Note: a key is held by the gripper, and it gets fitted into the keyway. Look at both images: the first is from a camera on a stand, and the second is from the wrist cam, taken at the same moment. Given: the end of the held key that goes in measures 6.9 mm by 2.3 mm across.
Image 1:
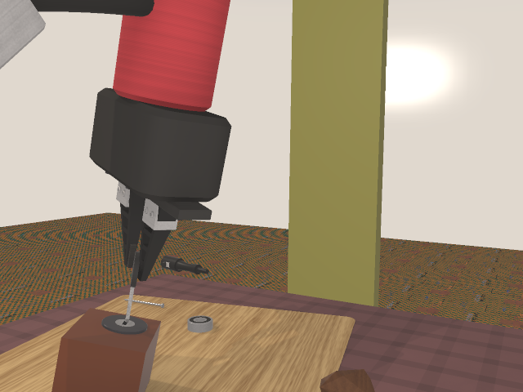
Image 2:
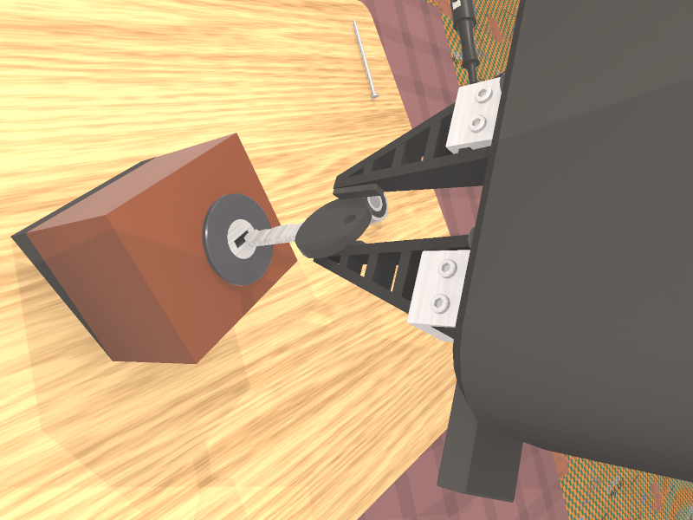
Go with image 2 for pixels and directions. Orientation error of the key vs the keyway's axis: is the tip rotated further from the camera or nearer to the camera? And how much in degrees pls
further, 2.8 deg
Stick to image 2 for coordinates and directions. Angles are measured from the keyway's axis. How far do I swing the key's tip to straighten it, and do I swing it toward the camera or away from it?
2.8°, toward the camera
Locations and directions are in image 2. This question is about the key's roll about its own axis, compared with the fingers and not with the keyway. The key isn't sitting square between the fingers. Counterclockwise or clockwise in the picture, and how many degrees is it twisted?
Clockwise, 24.4°
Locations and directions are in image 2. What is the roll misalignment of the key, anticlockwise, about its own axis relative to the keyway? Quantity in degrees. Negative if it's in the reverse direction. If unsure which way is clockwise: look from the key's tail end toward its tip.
11.5
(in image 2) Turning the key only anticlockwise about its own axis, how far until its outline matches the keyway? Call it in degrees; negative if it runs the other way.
-11.5
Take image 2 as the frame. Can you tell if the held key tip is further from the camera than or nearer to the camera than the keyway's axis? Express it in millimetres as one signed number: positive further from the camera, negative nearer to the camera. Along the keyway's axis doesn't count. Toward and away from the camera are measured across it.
2
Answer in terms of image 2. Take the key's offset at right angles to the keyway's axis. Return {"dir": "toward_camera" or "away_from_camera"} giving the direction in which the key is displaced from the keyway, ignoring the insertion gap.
{"dir": "away_from_camera"}
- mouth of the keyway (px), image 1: (125, 322)
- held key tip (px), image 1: (126, 321)
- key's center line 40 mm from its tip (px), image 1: (136, 263)
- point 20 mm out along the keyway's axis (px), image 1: (130, 293)
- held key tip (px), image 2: (247, 238)
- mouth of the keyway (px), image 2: (242, 239)
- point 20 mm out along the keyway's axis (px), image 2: (288, 232)
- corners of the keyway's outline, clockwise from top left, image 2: (233, 241), (247, 229), (250, 236), (237, 248)
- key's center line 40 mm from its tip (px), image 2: (342, 224)
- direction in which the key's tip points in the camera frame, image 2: [-0.78, 0.07, 0.62]
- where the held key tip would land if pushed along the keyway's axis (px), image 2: (246, 238)
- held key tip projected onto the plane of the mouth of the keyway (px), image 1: (126, 322)
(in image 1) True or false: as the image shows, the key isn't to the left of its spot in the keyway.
True
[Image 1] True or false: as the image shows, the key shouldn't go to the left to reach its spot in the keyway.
False
